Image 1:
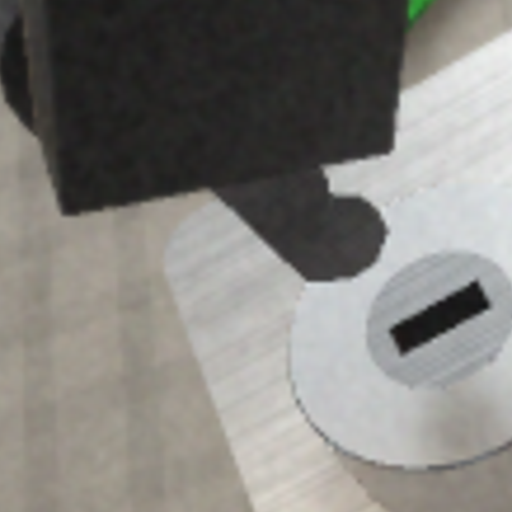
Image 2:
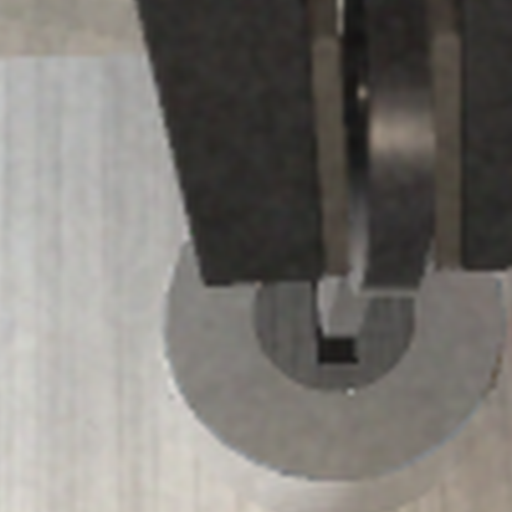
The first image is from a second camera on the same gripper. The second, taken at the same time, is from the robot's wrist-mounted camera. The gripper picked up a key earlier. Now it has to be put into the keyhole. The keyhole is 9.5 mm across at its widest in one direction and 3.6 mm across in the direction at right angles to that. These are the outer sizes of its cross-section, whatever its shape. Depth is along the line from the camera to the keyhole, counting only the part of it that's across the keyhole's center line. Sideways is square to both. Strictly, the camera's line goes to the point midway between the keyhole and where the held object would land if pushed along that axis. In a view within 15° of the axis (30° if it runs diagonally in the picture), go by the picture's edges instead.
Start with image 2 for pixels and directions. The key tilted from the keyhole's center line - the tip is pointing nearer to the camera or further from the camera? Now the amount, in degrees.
5 degrees further

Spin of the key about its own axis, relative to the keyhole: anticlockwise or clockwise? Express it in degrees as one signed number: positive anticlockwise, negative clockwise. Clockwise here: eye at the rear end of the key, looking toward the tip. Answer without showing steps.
0

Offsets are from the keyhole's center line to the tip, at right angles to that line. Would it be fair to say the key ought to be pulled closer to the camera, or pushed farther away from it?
pushed

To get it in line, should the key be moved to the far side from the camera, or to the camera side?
To the far side from the camera, 3.2 mm.

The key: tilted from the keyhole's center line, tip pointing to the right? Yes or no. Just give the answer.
No

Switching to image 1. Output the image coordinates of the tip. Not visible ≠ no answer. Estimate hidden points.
(358, 259)

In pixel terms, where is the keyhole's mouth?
(439, 318)

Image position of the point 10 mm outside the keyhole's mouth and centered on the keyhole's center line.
(402, 261)

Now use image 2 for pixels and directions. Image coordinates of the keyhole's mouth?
(334, 314)

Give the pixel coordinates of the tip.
(334, 295)

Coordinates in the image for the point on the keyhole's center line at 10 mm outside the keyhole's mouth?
(337, 272)

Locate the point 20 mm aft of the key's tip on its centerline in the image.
(357, 216)

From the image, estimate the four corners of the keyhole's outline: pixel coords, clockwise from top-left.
(312, 267), (351, 265), (357, 363), (317, 365)

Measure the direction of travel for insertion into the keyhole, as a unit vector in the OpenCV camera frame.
[-0.06, 0.34, 0.94]

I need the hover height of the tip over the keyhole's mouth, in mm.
12.7

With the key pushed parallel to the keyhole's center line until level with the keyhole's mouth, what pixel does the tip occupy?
(332, 348)

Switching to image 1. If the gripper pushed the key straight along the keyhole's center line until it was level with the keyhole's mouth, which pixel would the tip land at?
(407, 331)

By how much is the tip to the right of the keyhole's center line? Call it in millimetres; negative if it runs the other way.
-3.1

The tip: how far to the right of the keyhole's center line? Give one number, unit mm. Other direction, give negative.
-3.1
